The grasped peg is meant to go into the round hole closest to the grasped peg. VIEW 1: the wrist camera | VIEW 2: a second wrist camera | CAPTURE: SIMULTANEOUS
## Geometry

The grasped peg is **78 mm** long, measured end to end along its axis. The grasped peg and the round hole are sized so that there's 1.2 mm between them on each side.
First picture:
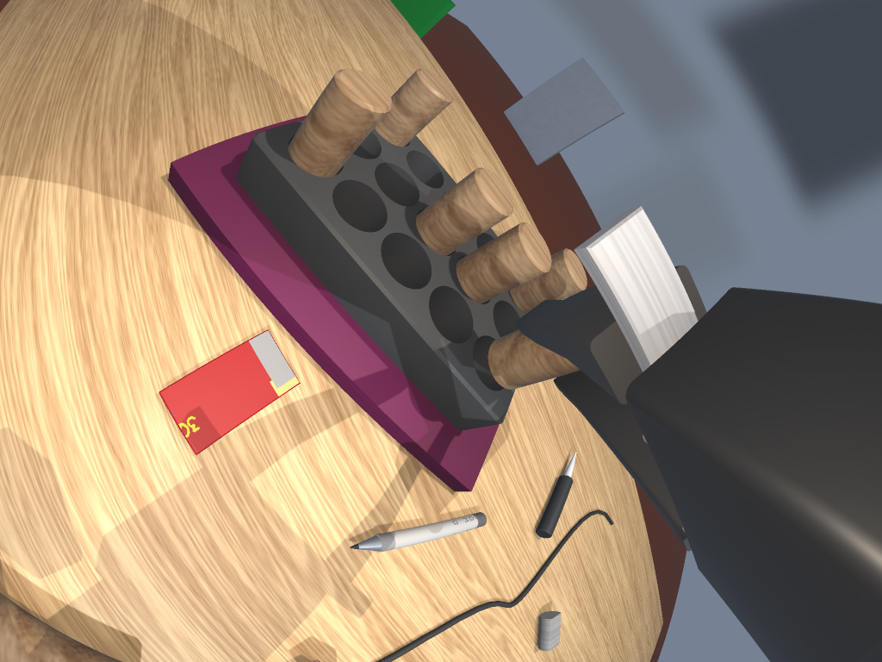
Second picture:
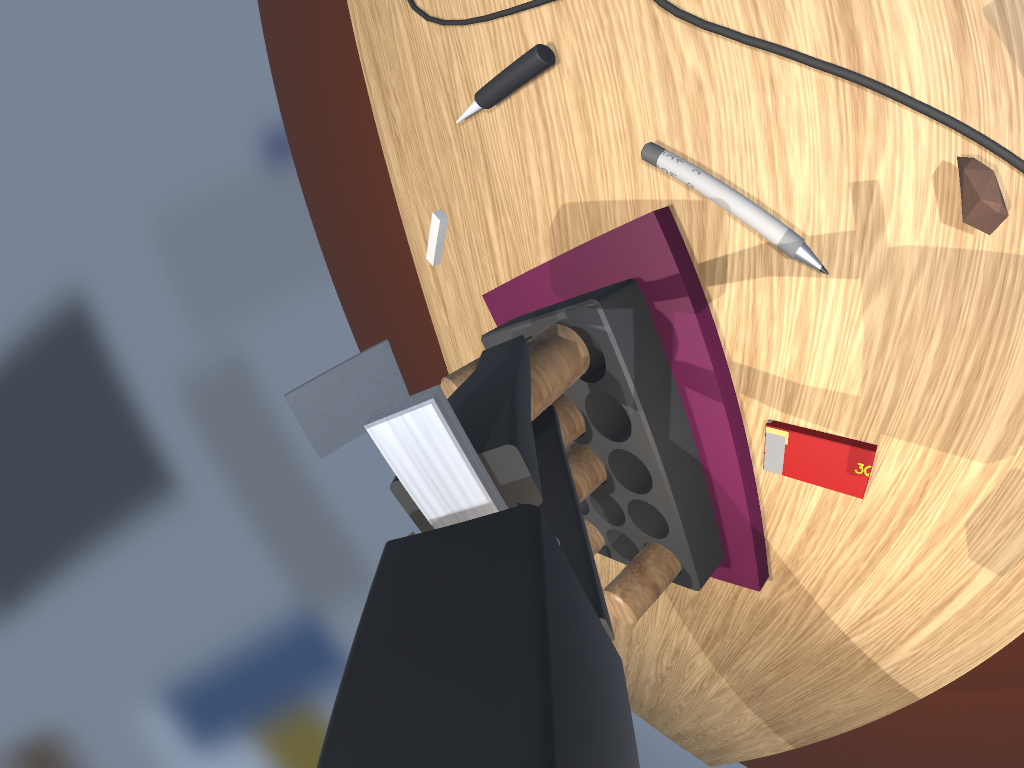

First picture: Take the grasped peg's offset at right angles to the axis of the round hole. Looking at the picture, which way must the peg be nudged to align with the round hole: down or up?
Up
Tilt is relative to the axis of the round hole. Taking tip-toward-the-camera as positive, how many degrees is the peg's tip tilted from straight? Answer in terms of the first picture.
-7 degrees
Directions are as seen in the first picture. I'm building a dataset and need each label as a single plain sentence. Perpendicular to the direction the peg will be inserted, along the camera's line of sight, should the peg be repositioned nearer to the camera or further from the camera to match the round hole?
It should be repositioned nearer to the camera.
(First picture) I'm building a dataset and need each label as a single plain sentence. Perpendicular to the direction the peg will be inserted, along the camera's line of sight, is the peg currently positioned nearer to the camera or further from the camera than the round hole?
It is positioned further from the camera.
